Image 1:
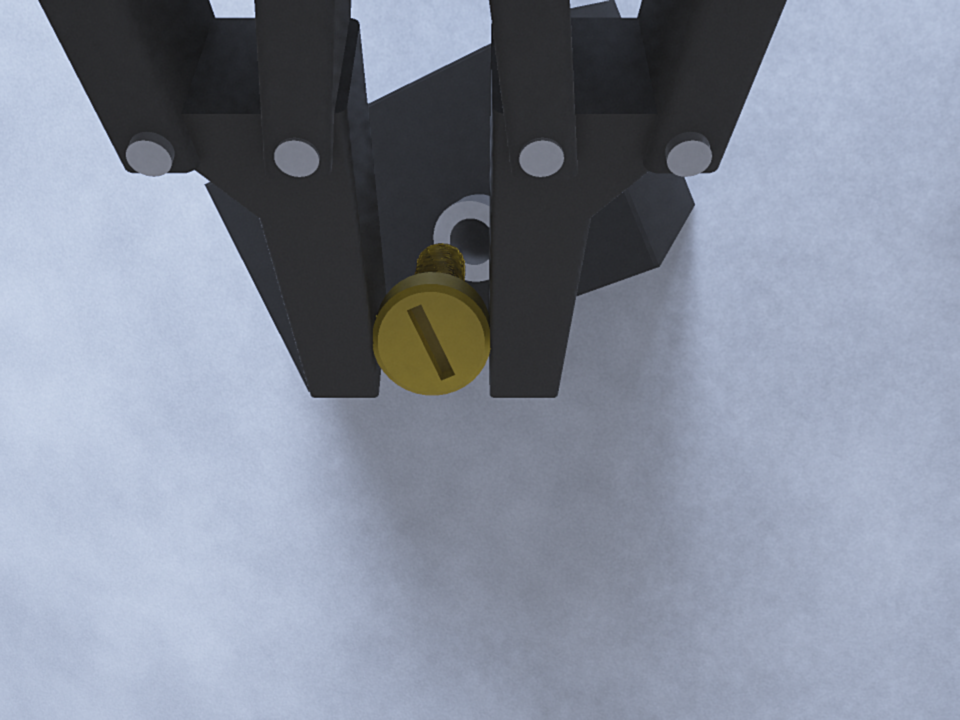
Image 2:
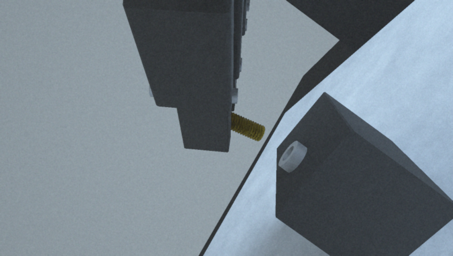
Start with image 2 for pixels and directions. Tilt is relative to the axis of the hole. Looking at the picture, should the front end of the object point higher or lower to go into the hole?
lower
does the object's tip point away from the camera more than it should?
yes
